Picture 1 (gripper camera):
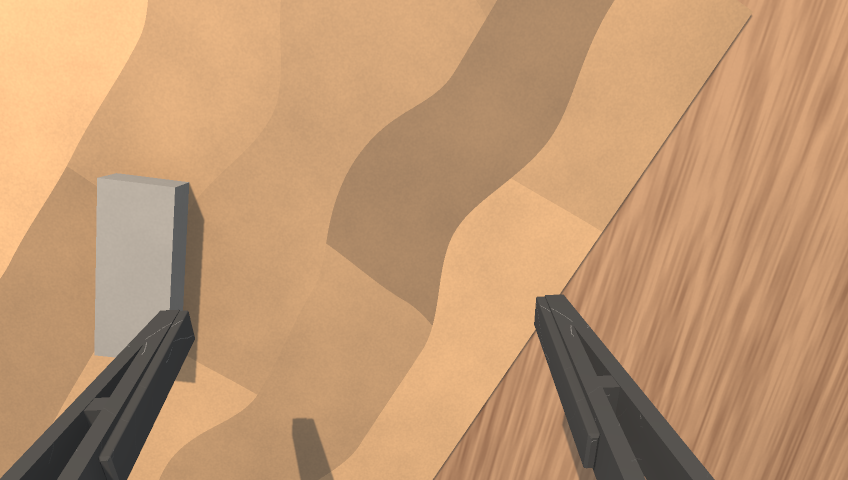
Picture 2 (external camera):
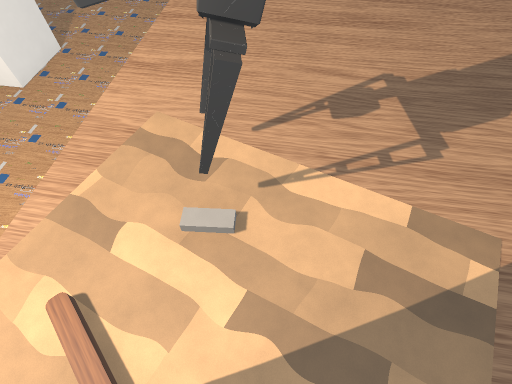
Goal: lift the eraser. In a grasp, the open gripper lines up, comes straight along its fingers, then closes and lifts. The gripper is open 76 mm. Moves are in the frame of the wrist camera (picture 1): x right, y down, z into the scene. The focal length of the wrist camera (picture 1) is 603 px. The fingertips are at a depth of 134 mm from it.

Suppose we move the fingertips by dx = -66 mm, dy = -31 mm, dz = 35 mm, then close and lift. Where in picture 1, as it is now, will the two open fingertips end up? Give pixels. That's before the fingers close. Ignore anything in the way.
(5, 196) and (279, 186)

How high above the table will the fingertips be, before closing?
6 mm

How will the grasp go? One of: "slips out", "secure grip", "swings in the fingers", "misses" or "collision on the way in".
secure grip

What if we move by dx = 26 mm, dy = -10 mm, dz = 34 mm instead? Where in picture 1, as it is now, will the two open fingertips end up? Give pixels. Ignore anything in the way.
(334, 272) and (606, 261)
